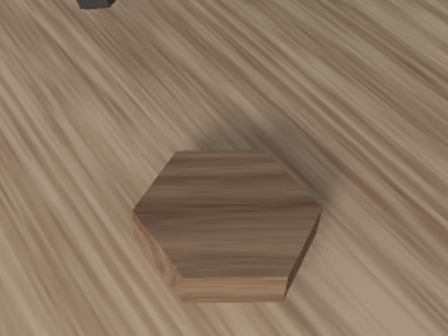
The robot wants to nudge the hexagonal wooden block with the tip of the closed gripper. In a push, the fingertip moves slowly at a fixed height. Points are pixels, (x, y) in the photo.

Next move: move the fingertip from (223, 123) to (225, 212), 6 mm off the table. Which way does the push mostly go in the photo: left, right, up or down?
down

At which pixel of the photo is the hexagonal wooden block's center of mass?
(226, 221)

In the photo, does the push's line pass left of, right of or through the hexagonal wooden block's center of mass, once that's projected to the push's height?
Through it

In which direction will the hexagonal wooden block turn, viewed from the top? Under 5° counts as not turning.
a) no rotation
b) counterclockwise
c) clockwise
a
